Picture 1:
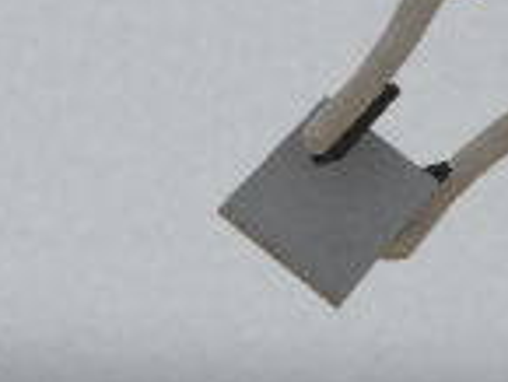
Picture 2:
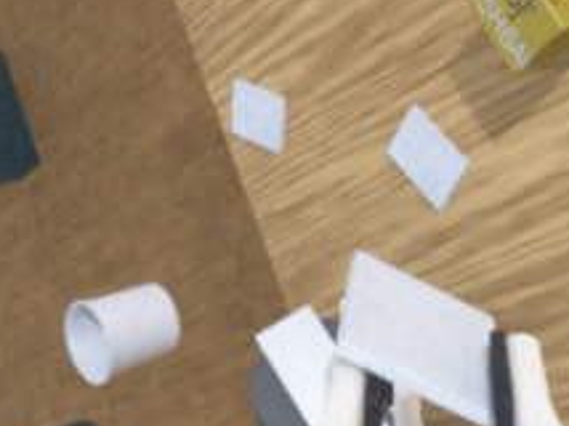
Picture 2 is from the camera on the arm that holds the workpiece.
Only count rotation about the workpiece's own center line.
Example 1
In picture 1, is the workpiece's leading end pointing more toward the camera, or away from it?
toward

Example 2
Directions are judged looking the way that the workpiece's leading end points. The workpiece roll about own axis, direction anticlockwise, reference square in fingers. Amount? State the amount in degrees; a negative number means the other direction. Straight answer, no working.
-28

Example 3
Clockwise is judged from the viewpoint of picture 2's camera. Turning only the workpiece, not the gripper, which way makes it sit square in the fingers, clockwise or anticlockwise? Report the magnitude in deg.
28° anticlockwise
